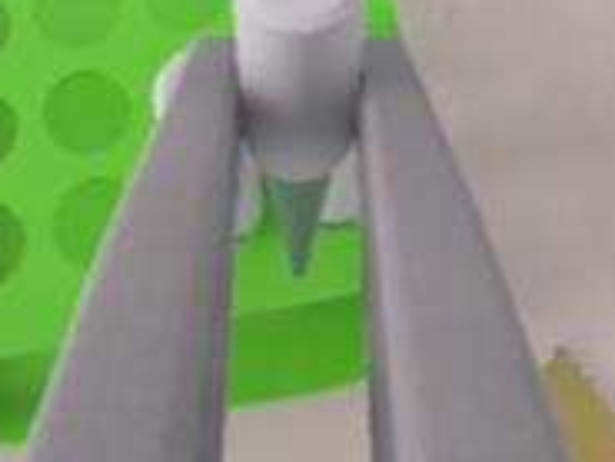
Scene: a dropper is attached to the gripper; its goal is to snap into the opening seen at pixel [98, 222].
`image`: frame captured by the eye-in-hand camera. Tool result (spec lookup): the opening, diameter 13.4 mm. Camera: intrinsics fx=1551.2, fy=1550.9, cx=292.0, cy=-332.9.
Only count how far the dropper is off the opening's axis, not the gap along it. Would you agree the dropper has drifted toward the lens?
Yes

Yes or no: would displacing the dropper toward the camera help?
No

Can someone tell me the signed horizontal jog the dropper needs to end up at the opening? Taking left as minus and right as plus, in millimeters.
-26.6 mm
